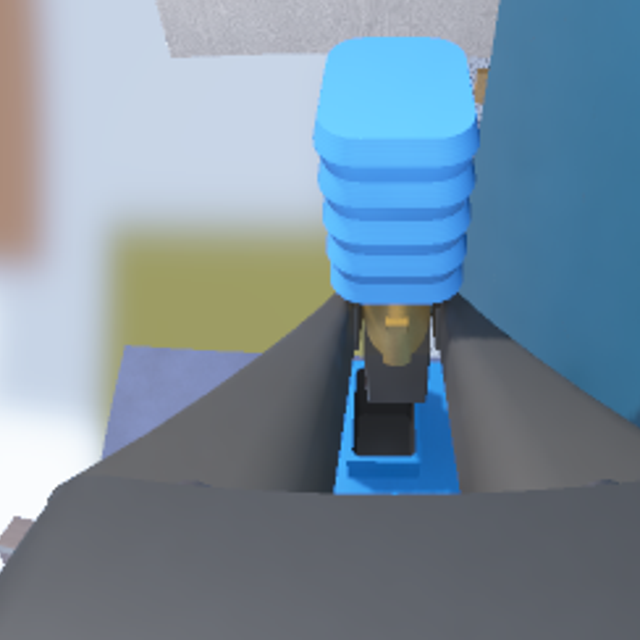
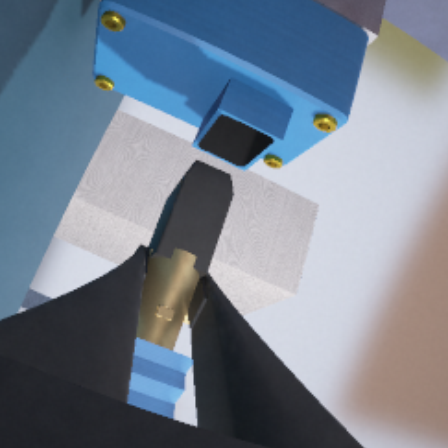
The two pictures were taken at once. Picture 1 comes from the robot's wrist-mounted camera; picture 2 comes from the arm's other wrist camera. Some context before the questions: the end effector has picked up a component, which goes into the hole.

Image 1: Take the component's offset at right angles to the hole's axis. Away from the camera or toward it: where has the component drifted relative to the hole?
Away from it
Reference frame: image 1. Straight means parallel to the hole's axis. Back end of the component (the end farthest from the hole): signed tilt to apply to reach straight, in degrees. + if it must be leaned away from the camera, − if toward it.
5°
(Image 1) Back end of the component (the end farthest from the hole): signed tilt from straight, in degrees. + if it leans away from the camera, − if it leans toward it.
-5°
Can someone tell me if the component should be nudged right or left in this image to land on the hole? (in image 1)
It should be nudged left.
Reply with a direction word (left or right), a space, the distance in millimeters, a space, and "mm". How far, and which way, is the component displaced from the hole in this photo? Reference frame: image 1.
right 3.1 mm
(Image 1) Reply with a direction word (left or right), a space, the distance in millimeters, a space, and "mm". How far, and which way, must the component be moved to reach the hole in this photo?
left 3.1 mm
